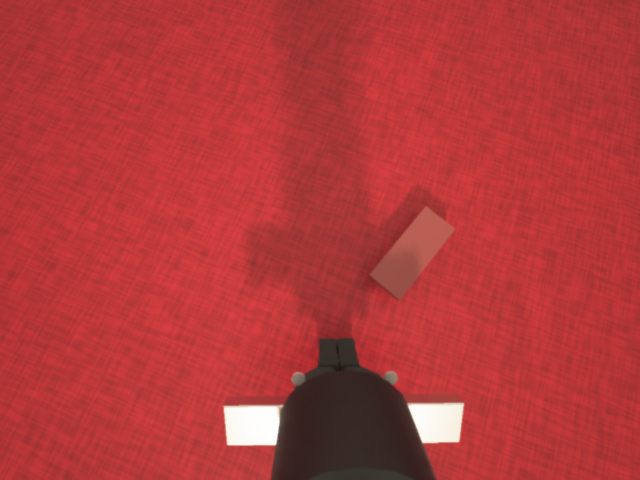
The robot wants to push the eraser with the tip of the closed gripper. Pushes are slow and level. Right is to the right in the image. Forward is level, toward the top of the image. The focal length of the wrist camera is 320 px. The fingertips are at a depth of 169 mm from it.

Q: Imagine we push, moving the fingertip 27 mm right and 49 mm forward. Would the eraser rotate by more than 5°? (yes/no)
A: yes
